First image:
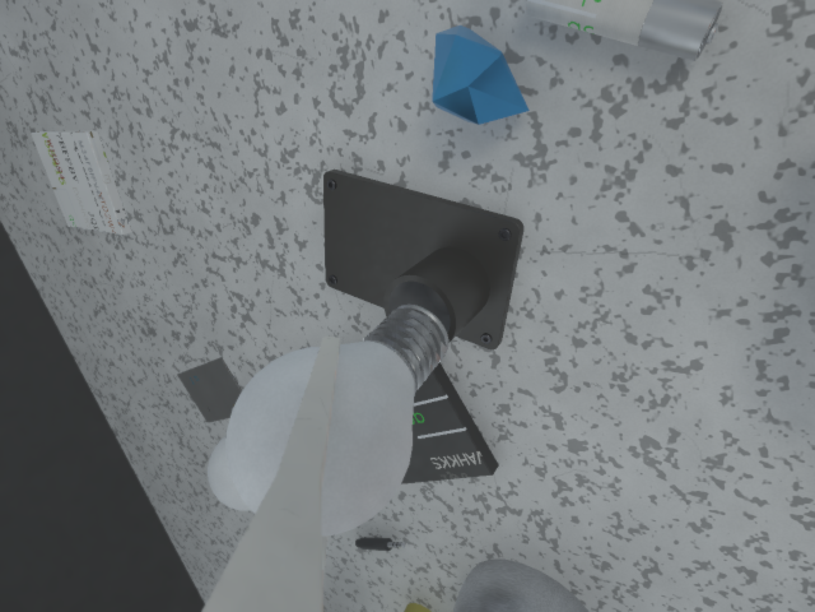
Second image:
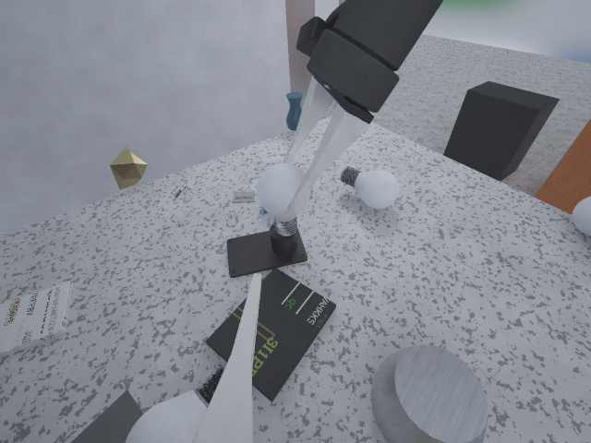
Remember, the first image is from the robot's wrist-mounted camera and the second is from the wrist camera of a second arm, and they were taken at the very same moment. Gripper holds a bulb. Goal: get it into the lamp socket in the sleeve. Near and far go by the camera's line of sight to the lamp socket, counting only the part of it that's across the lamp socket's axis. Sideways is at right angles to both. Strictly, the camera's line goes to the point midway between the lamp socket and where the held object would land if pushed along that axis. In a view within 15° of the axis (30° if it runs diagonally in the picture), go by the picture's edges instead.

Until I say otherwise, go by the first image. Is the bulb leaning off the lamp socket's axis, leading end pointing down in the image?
no
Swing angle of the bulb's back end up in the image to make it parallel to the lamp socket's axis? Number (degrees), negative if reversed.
+3
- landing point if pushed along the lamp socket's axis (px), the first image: [426, 326]
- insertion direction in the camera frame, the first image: [0.52, -0.42, 0.74]
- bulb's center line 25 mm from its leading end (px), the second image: [285, 213]
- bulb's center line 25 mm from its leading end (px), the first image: [382, 372]
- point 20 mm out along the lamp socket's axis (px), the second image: [281, 217]
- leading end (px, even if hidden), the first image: [419, 332]
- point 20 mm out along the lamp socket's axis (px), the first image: [389, 338]
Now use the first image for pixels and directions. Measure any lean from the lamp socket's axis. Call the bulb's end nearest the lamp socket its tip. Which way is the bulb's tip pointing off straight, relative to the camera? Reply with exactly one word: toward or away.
toward
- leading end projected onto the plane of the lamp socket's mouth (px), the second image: [286, 231]
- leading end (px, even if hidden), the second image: [286, 228]
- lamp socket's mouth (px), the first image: [418, 313]
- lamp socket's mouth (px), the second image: [282, 229]
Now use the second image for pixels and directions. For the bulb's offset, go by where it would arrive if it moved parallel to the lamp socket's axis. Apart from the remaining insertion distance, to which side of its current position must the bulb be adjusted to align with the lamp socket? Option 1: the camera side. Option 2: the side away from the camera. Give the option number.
2
